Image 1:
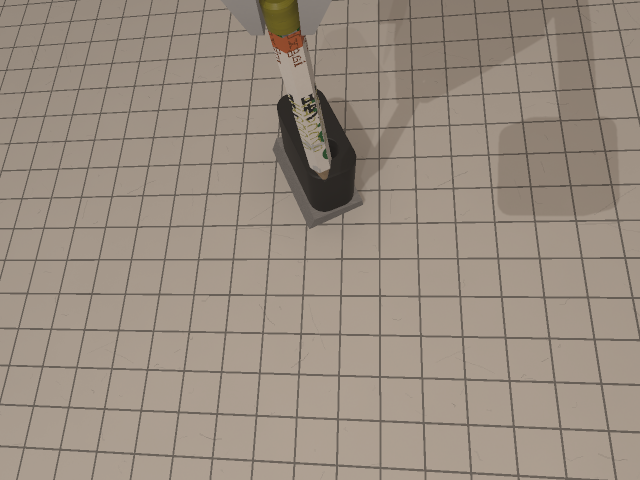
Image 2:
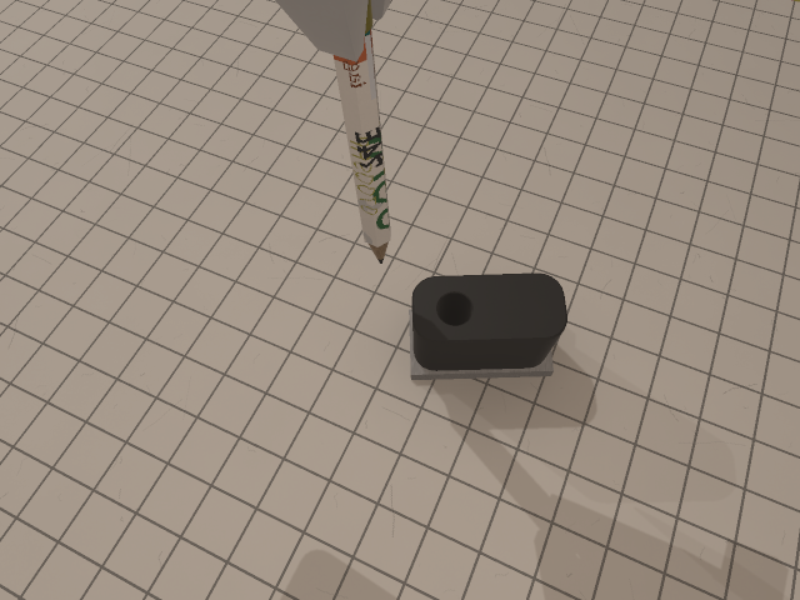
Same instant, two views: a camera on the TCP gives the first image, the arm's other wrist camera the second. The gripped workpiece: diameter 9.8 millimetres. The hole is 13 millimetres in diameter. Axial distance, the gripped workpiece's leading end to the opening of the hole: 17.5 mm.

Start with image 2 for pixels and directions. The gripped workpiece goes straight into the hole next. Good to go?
No. Swing the gripped workpiece's tail end 6 degrees toward the viewer, pivoting on its leading end. Move the gripped workpiece 26 mm to the right and 10 mm toward the viewer. Then slide it straight in.
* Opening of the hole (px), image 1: [325, 149]
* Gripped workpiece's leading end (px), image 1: [325, 181]
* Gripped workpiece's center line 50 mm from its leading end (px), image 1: [308, 116]
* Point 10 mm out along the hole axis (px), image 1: [325, 137]
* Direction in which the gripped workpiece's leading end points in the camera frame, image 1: [0.13, 0.33, 0.93]
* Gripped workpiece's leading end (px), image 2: [381, 262]
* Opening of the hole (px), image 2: [454, 308]
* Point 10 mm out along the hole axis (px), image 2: [456, 298]
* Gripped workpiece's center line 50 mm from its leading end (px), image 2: [368, 165]
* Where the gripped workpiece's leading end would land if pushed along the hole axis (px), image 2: [384, 283]
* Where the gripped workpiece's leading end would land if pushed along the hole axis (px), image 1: [326, 199]
